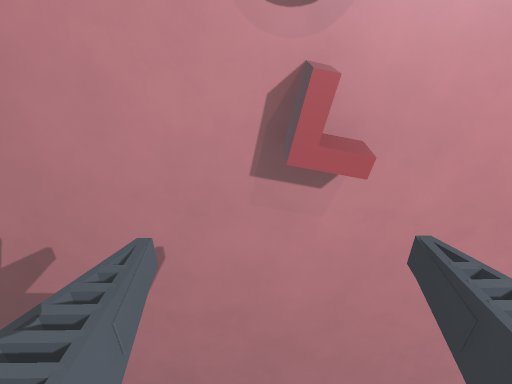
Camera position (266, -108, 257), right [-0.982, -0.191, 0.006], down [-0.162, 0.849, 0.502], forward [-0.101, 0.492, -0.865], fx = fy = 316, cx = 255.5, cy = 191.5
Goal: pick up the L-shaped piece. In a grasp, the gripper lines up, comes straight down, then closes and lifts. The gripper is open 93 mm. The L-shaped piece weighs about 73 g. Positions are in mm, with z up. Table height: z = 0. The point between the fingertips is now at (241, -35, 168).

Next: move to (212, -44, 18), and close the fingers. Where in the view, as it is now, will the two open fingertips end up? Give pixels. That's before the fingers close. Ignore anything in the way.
(247, 118) and (367, 117)

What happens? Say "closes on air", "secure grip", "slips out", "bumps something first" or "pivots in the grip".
secure grip

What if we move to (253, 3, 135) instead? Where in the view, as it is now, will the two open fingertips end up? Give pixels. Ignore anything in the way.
(146, 261) and (328, 259)

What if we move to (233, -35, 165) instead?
(180, 249) and (427, 246)

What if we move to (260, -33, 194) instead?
(63, 307) and (384, 304)

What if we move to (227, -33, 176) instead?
(190, 276) and (455, 273)

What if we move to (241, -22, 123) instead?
(178, 210) and (361, 208)

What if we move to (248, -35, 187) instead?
(116, 288) and (415, 286)

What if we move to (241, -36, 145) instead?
(170, 213) and (388, 211)

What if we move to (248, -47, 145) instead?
(153, 188) and (383, 186)
